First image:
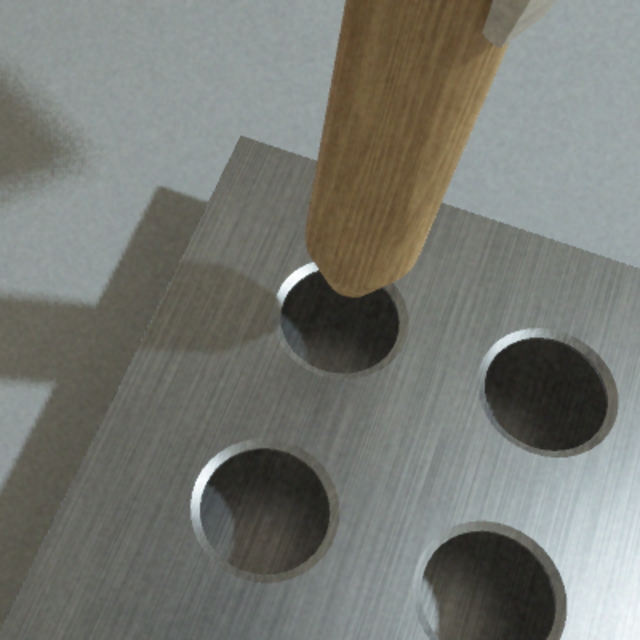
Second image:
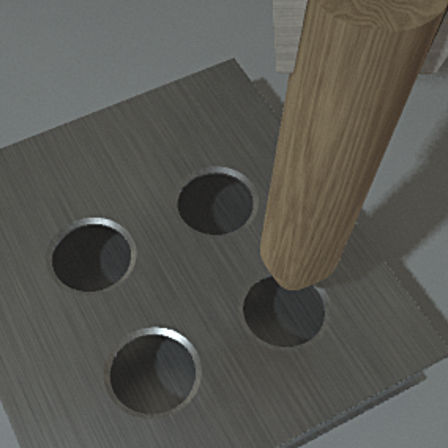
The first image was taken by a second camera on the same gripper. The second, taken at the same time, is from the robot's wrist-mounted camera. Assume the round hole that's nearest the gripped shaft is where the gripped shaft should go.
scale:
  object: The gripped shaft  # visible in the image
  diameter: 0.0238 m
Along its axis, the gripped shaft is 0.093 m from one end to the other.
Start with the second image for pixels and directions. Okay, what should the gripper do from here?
It's lined up and straight, so slide it straight in.
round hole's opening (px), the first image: (340, 317)
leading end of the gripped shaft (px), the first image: (351, 274)
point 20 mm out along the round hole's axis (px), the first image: (354, 273)
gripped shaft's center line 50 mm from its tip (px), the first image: (400, 110)
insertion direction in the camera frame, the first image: [-0.01, 0.35, 0.94]
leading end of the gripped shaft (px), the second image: (292, 274)
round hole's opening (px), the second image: (284, 308)
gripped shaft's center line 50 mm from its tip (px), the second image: (325, 164)
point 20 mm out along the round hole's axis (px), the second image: (292, 279)
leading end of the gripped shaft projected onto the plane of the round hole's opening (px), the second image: (284, 305)
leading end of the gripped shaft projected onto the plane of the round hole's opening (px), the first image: (338, 319)
